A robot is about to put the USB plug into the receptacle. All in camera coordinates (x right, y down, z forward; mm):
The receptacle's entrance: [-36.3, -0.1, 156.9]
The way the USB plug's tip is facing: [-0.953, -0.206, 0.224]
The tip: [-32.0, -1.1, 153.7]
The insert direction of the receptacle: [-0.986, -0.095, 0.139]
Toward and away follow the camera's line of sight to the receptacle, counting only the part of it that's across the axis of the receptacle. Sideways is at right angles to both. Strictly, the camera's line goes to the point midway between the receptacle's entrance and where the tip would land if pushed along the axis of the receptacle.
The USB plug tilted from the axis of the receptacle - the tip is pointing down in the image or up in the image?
Up

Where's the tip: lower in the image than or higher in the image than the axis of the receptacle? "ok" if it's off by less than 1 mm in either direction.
Higher

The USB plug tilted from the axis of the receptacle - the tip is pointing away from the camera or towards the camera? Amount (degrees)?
Away, 5 degrees

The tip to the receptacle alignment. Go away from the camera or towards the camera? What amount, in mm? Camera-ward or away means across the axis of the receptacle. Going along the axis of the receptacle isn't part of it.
Away, 3 mm
